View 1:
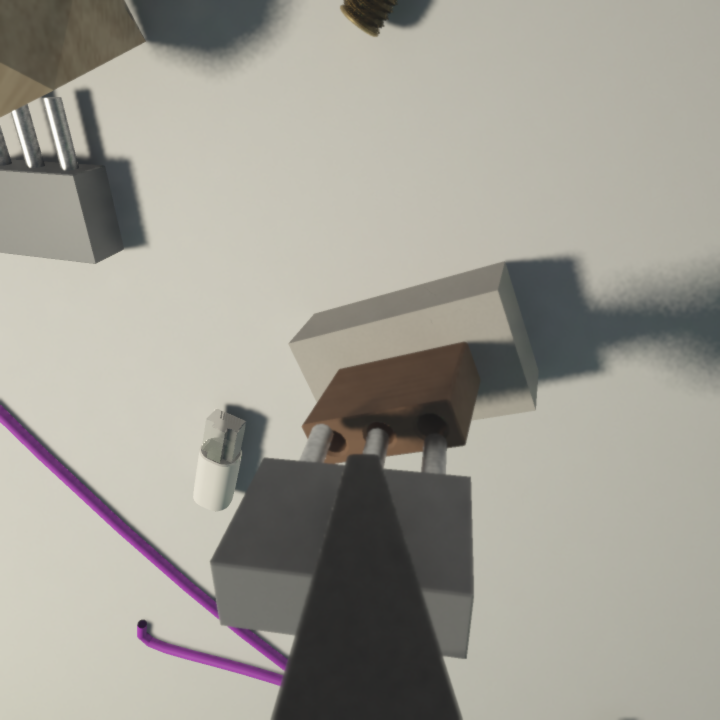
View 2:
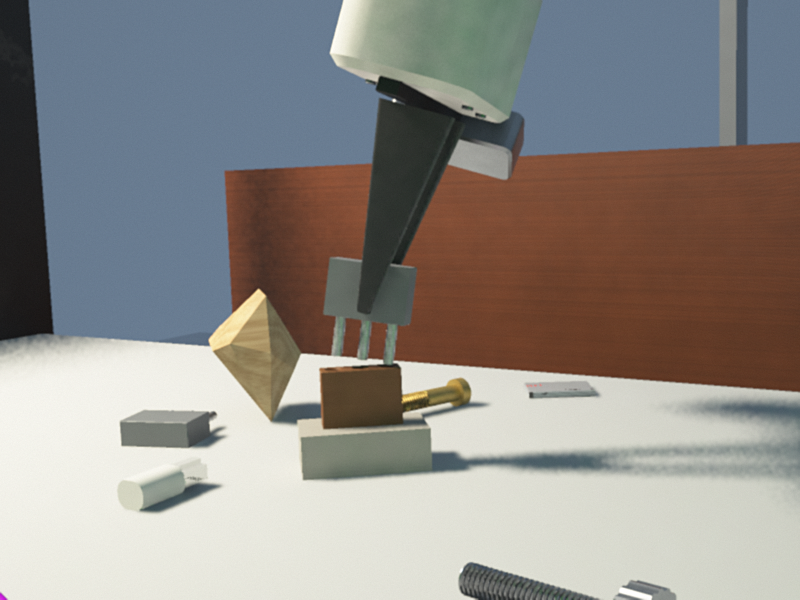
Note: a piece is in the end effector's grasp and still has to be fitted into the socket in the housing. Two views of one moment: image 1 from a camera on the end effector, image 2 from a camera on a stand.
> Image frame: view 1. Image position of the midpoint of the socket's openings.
(379, 435)
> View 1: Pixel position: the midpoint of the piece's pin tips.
(378, 438)
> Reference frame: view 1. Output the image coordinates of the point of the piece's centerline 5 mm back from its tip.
(374, 451)
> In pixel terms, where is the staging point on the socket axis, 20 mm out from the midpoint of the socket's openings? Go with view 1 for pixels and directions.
(350, 499)
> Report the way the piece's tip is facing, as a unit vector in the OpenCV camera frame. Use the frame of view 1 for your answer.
[0.16, -0.44, 0.89]
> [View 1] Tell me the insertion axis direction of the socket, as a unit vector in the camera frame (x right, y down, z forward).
[0.30, -0.48, 0.83]
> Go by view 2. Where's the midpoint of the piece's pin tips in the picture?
(362, 359)
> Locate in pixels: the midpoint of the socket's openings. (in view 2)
(360, 367)
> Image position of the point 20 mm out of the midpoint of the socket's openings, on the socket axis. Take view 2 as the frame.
(358, 323)
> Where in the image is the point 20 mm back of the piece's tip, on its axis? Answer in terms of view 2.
(367, 315)
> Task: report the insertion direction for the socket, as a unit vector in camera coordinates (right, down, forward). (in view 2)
[0.04, 0.99, 0.11]
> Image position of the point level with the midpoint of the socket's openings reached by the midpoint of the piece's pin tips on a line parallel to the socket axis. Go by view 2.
(362, 366)
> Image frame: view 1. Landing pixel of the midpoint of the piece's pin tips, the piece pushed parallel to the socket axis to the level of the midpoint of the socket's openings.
(382, 429)
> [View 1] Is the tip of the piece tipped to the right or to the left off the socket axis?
Left
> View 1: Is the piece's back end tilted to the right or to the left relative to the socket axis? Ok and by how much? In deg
Right, 6 deg
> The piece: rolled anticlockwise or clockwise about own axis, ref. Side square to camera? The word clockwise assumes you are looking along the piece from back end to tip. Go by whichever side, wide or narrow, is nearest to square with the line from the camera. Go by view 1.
Anticlockwise
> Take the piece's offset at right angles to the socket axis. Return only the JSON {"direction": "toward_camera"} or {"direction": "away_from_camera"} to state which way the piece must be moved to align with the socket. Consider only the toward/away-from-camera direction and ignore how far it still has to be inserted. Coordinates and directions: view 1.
{"direction": "away_from_camera"}
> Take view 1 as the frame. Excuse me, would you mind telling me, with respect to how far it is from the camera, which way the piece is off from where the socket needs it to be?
Too near the camera
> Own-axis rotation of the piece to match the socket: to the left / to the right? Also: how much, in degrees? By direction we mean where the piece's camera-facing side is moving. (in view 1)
Left, 22 deg
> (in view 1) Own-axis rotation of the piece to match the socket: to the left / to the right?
Left
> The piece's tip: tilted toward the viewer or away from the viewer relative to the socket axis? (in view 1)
Away
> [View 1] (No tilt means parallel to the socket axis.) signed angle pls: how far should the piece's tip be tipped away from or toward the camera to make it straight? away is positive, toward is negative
-6°
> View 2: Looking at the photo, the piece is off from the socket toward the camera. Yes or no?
No
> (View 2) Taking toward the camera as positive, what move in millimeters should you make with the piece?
1.7 mm
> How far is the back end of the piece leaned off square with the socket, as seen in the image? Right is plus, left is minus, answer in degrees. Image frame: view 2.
9°
